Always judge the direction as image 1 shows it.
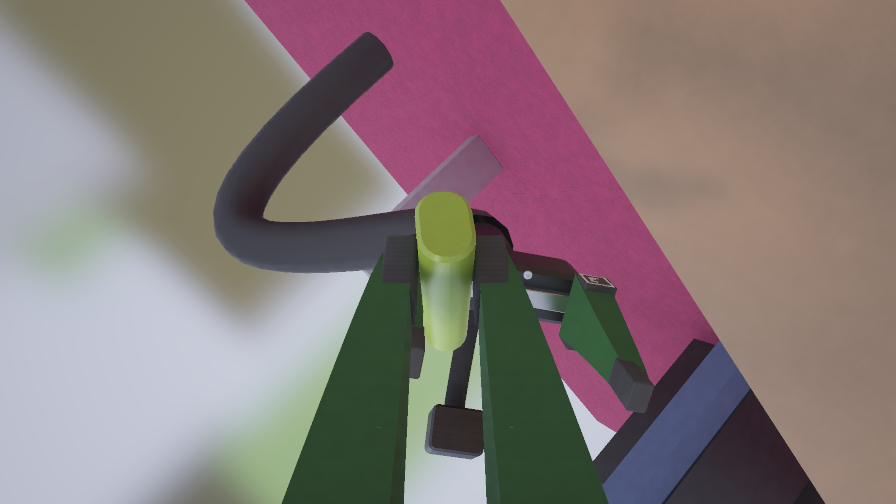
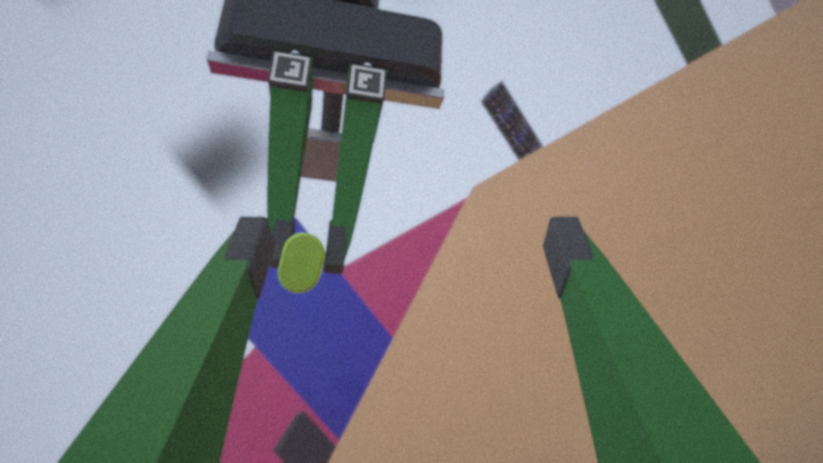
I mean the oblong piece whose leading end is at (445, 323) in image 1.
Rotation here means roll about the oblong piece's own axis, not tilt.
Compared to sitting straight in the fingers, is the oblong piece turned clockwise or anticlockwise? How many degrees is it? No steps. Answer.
6.7° anticlockwise
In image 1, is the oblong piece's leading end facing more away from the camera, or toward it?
away
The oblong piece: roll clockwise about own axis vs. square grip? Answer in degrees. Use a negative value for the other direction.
-6.7
